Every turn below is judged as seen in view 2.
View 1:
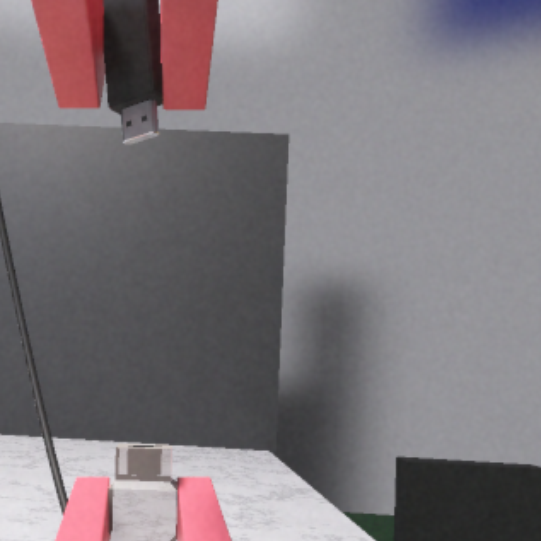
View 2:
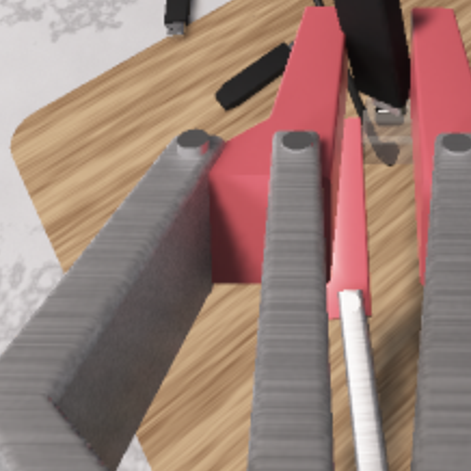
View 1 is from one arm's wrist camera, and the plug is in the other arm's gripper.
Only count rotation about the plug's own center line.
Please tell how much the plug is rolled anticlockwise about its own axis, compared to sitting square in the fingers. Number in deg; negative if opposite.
-27.3

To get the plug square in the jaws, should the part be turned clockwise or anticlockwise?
anticlockwise
